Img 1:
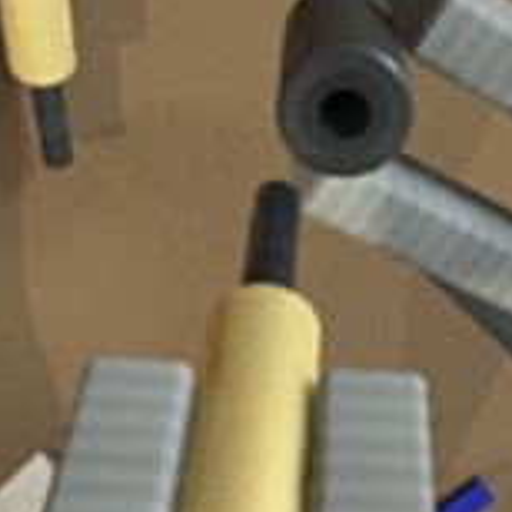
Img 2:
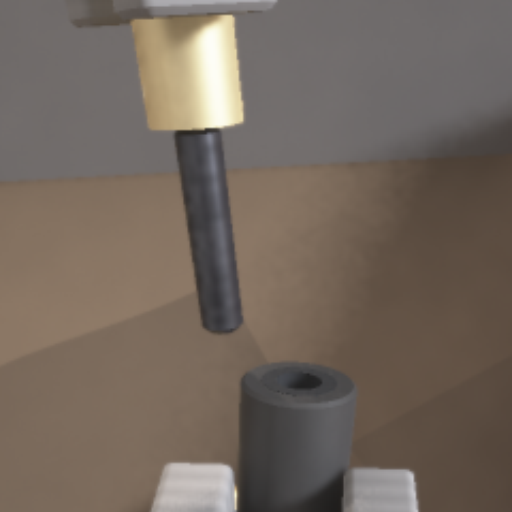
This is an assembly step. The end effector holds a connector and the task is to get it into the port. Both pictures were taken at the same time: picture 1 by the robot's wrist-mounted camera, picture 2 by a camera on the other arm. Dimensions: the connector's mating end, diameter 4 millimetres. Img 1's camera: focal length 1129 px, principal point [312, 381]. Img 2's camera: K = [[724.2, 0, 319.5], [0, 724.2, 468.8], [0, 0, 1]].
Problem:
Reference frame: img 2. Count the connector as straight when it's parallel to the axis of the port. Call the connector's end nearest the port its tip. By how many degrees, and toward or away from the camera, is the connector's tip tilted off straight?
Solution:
2.4 degrees, away from the camera.
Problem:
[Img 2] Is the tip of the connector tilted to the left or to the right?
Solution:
The tip is tilted to the right.
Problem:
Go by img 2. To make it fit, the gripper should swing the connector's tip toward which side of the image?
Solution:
Left
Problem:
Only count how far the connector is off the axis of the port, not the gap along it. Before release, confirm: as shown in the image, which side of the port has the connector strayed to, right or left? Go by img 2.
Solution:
Left
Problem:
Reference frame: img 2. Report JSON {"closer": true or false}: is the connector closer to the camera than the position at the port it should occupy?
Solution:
{"closer": false}
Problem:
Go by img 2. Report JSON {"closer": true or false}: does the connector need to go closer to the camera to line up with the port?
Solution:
{"closer": true}
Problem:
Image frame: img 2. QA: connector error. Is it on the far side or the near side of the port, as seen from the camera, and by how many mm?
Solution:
Far side, 2 mm
